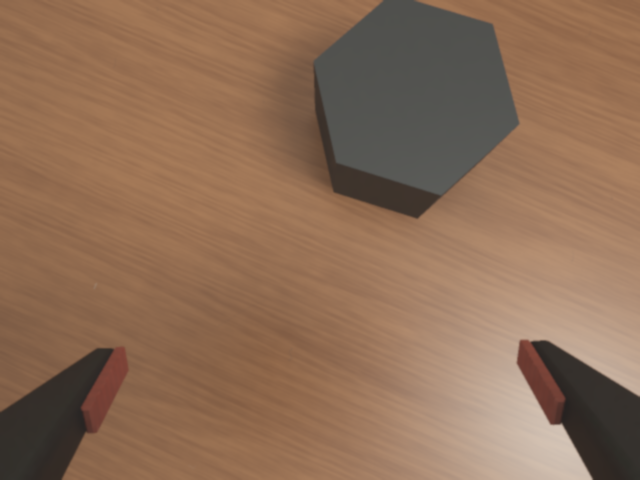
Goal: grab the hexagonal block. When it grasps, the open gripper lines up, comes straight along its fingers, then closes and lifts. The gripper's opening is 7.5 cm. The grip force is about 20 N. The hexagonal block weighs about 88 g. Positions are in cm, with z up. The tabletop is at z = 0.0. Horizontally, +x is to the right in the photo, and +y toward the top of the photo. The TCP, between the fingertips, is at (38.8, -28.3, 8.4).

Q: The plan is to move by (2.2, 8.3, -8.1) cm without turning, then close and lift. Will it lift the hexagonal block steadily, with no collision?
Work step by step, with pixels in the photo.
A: Open fingertips: (278, 98) and (492, 94)
Their height above the table: 0.4 cm
Way in: clear.
The fingers overlap it by 4.3 cm from their tips.
Width at the pads: 5.5 cm
Once gripped, the pads press on it head-on.
Weight: about 88 g
Center of mass: (405, 116)
The pads can hold that.
Answer: Yes

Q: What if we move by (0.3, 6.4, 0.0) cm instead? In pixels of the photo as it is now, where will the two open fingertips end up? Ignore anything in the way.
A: (156, 40) and (519, 33)
